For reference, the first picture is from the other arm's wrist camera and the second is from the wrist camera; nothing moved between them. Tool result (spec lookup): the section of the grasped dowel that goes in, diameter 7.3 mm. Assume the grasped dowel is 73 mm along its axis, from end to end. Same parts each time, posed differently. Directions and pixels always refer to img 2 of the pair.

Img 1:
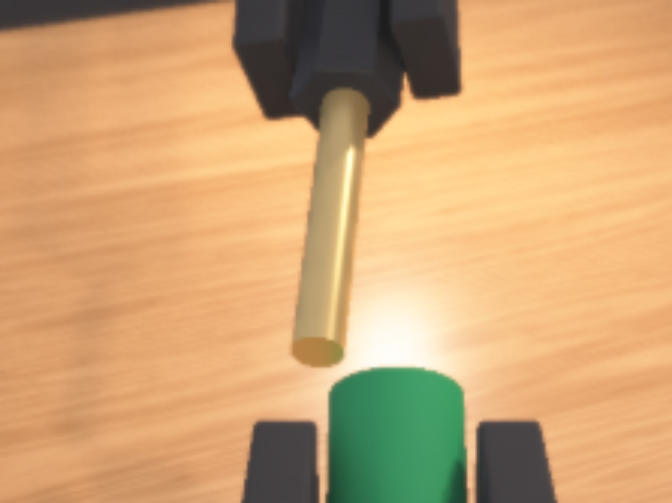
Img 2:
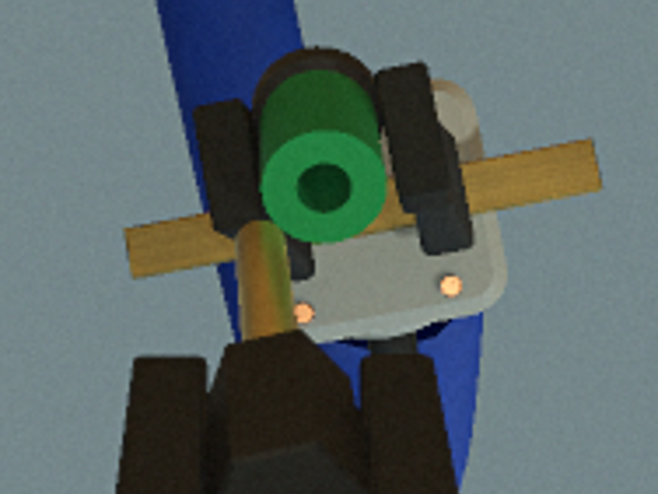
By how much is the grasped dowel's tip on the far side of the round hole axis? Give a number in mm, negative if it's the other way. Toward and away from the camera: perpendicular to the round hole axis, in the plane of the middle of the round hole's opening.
6.4
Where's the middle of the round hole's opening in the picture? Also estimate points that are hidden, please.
[324, 188]
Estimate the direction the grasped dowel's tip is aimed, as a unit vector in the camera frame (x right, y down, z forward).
[-0.04, -0.33, 0.94]

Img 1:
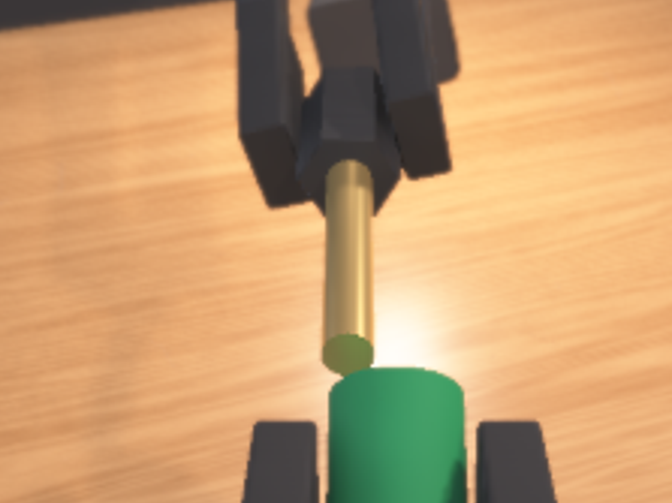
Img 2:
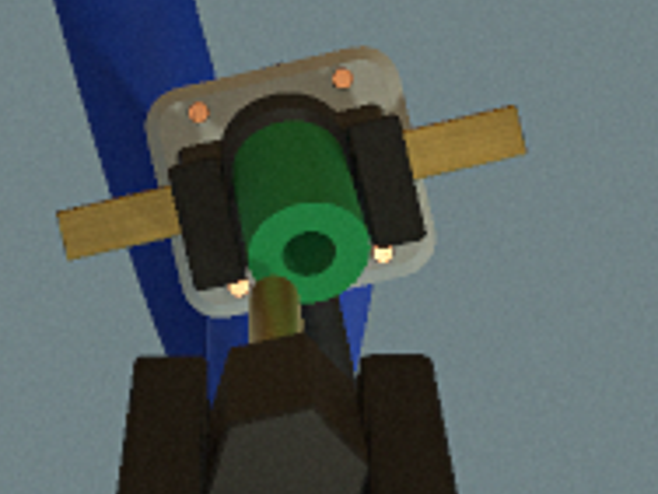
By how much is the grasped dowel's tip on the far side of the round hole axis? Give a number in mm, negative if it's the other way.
3.4
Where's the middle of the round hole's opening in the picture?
[309, 253]
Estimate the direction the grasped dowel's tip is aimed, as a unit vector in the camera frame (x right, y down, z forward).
[0.00, -0.17, 0.99]

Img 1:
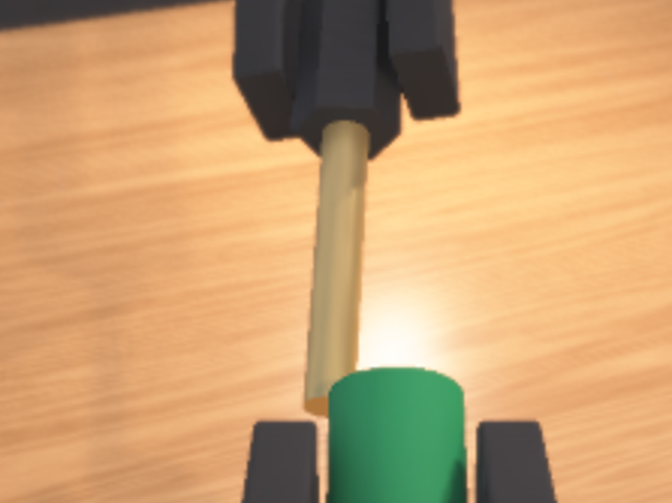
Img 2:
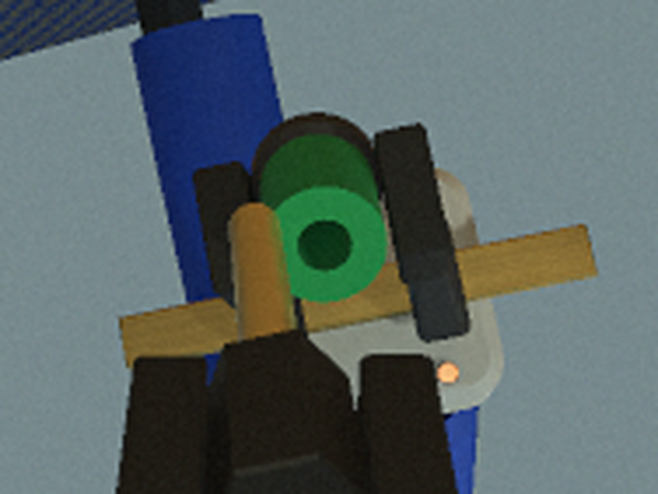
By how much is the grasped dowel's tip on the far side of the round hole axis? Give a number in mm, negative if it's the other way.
-4.3
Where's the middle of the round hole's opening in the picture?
[324, 245]
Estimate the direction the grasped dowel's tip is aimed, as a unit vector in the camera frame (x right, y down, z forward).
[-0.05, -0.38, 0.92]

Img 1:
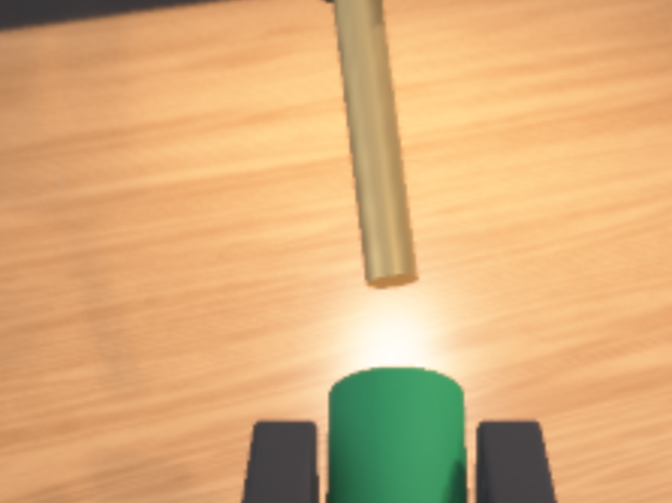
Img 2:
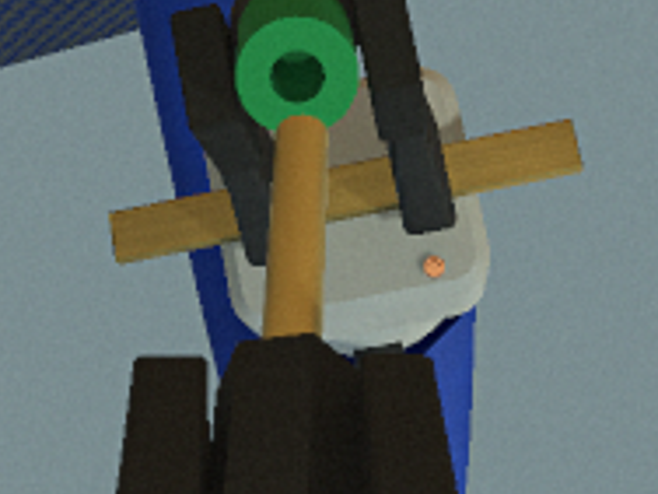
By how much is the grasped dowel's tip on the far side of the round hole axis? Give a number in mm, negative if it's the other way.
3.8
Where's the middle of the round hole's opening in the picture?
[297, 76]
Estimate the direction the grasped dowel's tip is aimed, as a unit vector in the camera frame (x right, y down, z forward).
[0.06, -0.62, 0.78]
